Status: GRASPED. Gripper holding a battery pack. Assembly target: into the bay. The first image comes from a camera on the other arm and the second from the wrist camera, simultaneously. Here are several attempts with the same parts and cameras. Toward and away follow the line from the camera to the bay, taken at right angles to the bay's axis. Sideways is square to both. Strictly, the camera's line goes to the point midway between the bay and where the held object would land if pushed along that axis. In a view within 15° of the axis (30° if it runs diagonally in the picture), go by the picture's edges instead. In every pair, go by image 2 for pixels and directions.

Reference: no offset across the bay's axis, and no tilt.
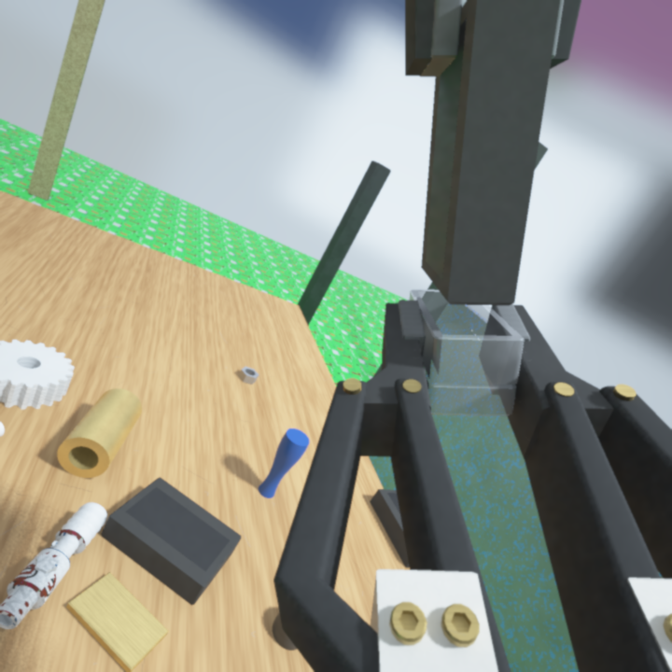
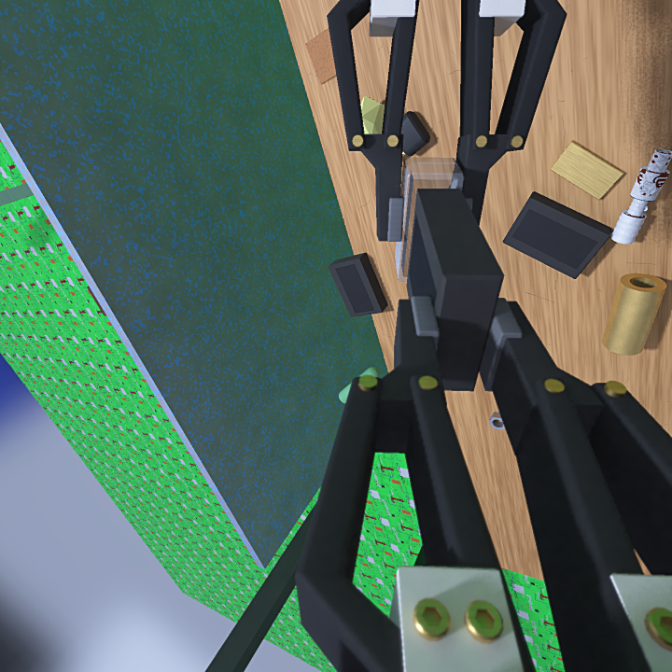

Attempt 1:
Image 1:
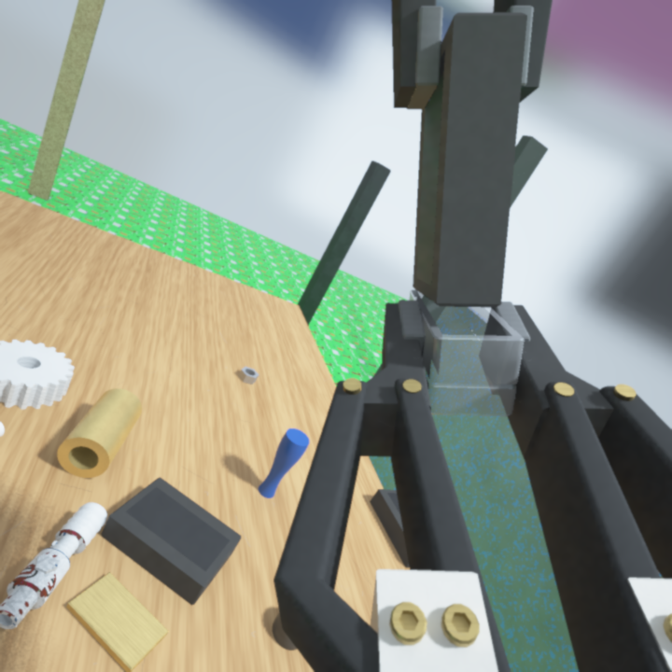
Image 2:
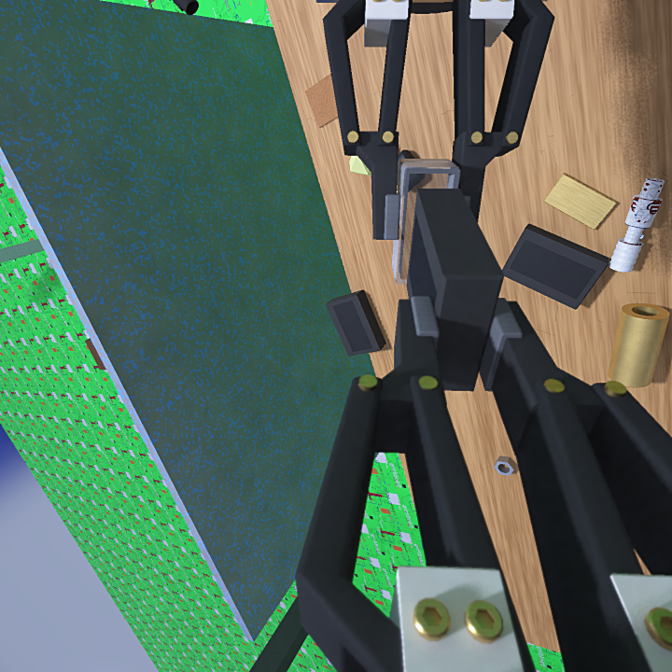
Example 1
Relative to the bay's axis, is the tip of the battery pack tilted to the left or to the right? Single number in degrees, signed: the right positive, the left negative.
4
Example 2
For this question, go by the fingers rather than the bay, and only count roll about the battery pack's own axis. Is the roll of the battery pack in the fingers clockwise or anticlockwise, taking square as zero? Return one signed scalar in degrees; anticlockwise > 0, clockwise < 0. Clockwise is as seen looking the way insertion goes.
0
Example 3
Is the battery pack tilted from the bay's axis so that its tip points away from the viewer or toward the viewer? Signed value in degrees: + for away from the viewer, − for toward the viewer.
-7
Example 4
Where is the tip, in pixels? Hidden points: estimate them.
(430, 239)
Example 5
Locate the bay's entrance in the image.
(426, 229)
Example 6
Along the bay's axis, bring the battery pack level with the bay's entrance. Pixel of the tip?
(429, 237)
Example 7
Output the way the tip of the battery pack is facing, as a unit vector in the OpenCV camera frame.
[0.04, -0.62, 0.79]

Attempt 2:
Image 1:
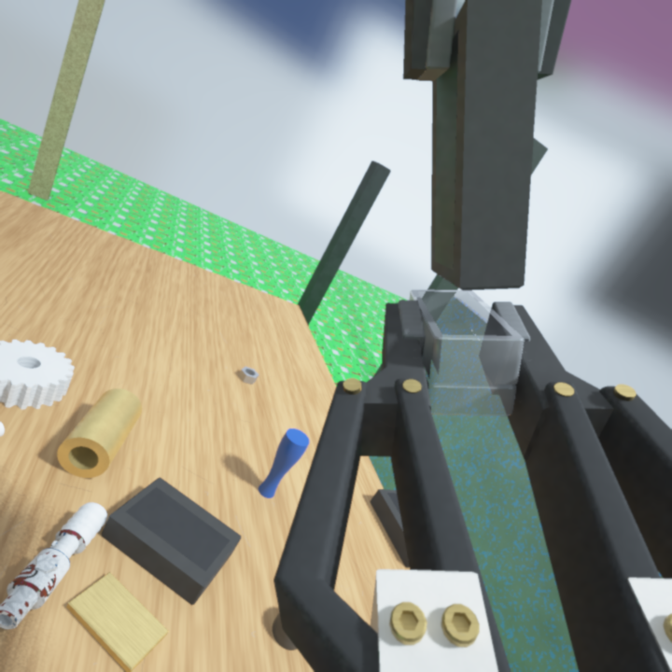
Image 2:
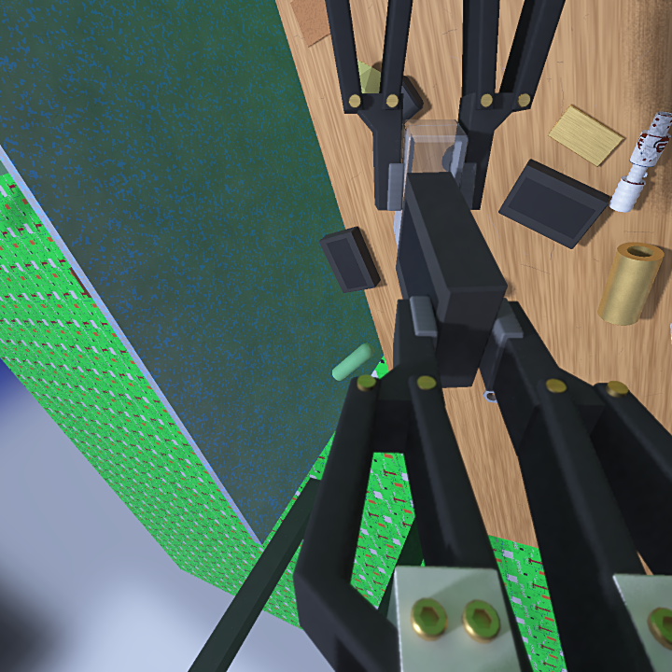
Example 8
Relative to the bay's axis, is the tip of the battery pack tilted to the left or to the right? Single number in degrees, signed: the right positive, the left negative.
-1
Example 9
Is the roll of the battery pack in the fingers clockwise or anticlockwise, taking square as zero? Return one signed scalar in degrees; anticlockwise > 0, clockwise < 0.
0
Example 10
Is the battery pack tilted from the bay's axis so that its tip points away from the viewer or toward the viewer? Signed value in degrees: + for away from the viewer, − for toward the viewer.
-6
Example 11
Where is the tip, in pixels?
(420, 223)
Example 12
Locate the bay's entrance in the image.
(430, 199)
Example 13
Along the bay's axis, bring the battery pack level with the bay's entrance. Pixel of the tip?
(417, 214)
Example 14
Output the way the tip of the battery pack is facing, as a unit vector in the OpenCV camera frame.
[-0.05, -0.72, 0.69]
